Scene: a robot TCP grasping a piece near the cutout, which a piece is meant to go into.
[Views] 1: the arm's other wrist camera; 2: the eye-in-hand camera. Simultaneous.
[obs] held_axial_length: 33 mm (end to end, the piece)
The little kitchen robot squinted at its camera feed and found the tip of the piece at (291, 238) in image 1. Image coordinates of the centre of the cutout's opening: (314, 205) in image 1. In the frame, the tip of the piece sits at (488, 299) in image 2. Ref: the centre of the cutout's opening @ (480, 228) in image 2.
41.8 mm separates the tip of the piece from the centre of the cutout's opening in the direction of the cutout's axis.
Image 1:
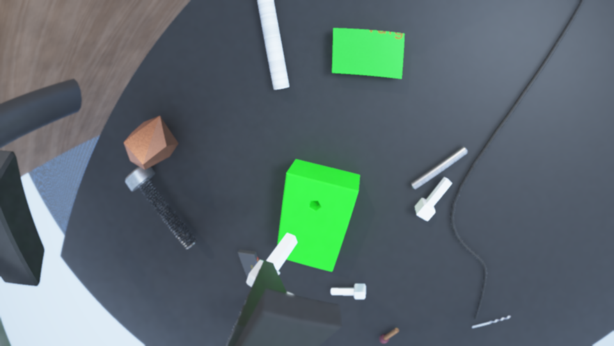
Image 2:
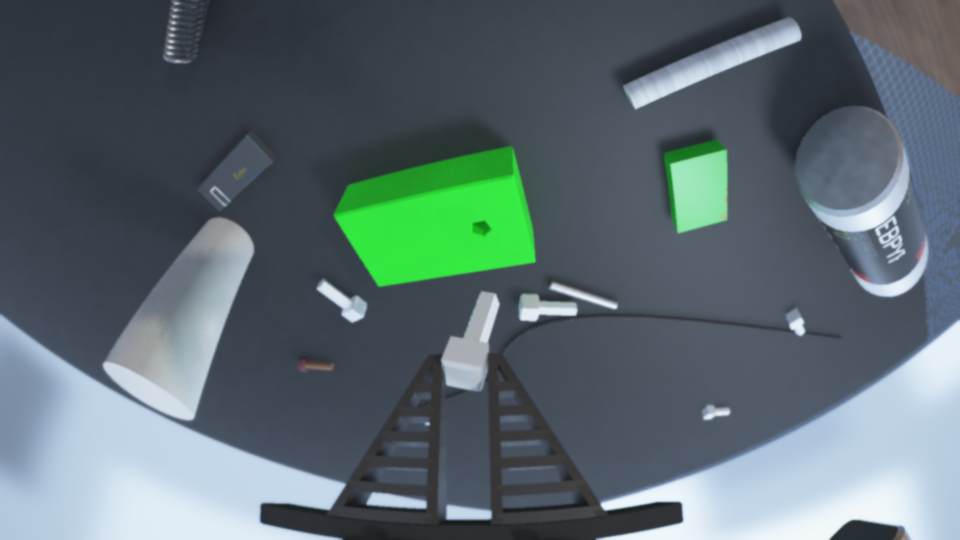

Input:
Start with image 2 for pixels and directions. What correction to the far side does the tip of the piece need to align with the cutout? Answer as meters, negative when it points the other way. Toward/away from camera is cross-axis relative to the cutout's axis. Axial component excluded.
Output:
0.0063
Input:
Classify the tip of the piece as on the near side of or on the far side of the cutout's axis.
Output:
near side
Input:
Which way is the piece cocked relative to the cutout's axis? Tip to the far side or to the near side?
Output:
far side
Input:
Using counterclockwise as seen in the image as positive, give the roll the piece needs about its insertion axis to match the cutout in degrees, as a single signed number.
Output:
13
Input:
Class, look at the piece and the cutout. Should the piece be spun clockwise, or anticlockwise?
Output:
anticlockwise
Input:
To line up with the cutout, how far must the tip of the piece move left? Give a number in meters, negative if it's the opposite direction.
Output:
0.0040
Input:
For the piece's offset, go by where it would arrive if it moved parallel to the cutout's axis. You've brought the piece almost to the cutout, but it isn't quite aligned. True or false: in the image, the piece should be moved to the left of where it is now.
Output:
True
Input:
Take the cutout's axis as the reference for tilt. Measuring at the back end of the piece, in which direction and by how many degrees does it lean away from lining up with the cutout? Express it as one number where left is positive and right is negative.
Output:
+12°
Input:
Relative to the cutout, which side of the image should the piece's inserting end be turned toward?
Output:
Left
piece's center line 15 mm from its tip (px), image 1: (276, 258)
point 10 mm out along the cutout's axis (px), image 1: (311, 214)
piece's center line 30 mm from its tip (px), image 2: (463, 371)
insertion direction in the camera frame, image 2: [0.04, -0.72, 0.69]
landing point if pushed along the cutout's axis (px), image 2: (491, 217)
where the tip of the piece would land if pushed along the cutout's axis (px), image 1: (308, 196)
